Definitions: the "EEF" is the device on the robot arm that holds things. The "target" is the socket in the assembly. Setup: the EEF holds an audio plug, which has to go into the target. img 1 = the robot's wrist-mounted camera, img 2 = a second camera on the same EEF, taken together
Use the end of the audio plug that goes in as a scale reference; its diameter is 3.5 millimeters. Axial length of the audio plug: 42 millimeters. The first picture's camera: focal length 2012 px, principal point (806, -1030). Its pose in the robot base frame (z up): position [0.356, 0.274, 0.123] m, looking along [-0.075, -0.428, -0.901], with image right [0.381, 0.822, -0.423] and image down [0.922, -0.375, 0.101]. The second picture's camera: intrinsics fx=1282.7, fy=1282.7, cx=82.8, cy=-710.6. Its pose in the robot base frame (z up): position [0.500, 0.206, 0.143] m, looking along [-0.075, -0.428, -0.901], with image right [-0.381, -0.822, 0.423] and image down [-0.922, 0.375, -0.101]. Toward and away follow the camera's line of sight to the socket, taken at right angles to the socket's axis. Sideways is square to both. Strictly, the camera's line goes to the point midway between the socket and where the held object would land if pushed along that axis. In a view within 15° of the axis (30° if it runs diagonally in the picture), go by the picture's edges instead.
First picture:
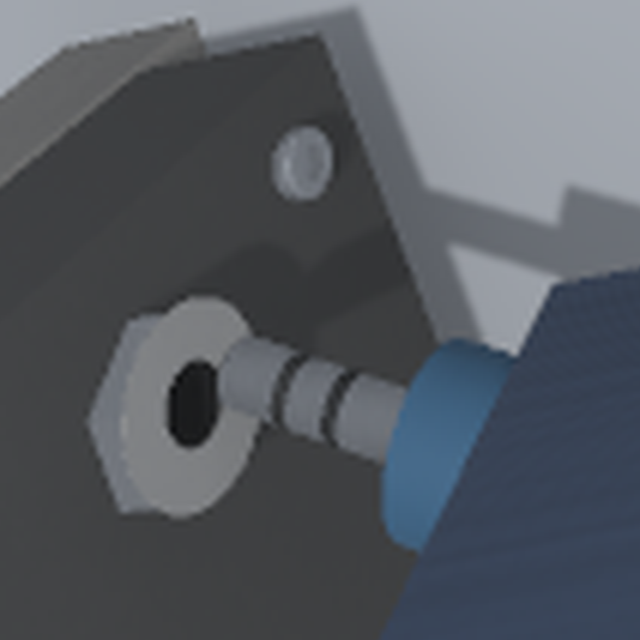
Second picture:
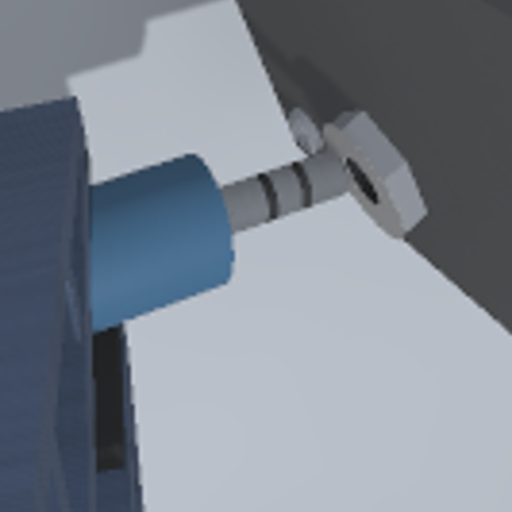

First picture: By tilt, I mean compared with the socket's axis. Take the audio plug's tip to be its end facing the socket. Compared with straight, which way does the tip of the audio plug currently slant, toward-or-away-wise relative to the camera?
Toward the camera

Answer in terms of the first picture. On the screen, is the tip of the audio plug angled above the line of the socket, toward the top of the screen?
Yes

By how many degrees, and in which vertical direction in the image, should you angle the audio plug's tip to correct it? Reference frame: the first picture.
17° down

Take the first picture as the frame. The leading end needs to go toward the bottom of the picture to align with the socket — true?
yes

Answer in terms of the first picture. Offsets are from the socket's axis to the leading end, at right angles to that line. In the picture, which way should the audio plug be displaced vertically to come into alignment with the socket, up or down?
Down

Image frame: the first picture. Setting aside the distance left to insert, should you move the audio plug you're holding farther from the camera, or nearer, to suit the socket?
Nearer

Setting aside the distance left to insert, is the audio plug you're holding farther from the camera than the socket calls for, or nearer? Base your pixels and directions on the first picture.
Farther

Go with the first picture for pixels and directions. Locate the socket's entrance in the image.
(194, 403)

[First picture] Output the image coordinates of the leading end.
(231, 368)

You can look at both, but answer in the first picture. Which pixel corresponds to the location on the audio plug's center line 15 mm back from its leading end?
(449, 444)

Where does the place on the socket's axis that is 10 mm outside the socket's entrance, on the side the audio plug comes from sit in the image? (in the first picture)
(320, 390)

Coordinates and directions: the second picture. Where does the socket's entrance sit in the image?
(362, 180)

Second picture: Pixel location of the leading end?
(340, 171)

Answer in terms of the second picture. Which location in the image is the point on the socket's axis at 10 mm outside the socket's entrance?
(277, 258)

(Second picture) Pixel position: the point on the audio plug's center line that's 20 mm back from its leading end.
(143, 239)

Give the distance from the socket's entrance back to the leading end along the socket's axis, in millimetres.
0.6 mm

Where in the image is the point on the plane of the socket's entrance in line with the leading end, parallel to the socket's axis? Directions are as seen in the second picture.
(345, 166)

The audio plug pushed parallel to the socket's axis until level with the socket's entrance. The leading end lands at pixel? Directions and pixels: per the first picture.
(224, 369)
